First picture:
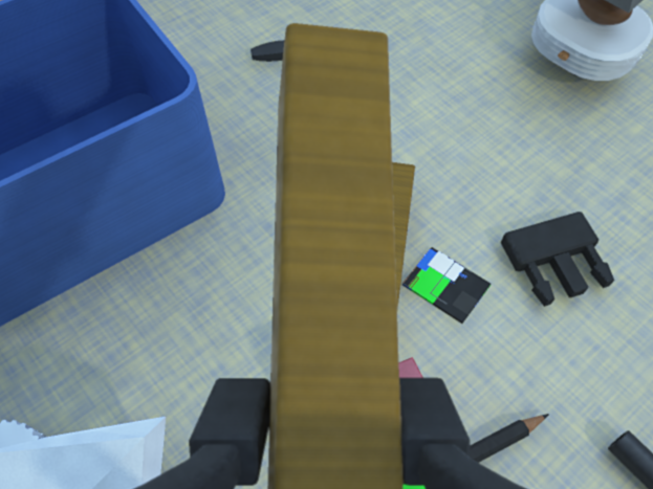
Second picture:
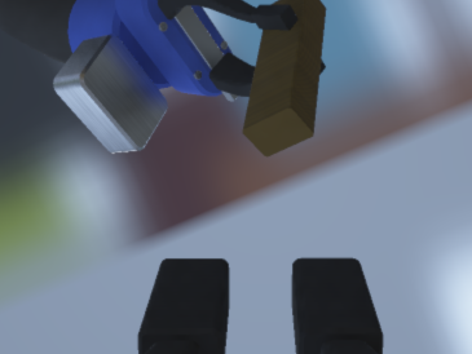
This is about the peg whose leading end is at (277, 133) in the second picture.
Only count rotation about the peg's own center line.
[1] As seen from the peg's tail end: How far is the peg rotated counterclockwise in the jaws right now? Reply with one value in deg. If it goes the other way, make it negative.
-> -8

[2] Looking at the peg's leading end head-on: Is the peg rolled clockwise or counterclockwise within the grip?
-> Counterclockwise
